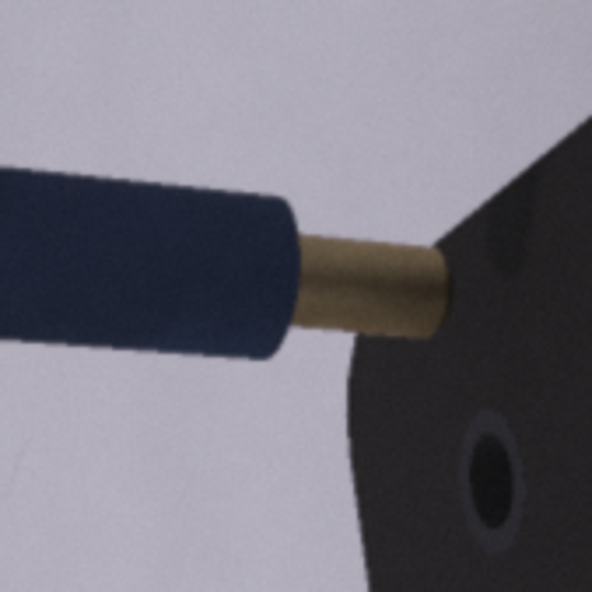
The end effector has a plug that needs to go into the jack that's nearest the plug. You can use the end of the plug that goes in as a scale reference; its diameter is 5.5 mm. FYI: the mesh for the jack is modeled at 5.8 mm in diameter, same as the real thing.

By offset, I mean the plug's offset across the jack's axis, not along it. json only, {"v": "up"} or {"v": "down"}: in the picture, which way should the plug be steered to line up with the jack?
{"v": "down"}
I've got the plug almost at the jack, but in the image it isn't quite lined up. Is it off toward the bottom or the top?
top
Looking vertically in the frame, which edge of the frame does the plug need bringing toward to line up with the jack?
The bottom edge
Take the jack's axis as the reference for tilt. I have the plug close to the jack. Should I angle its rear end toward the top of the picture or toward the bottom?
Bottom
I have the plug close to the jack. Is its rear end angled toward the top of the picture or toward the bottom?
Top
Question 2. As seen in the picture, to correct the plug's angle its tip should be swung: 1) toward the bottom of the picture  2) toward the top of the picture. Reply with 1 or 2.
2
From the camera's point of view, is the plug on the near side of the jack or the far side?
The near side.
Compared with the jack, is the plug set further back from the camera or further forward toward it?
Further forward
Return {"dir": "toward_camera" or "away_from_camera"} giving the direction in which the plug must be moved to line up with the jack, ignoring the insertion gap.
{"dir": "away_from_camera"}
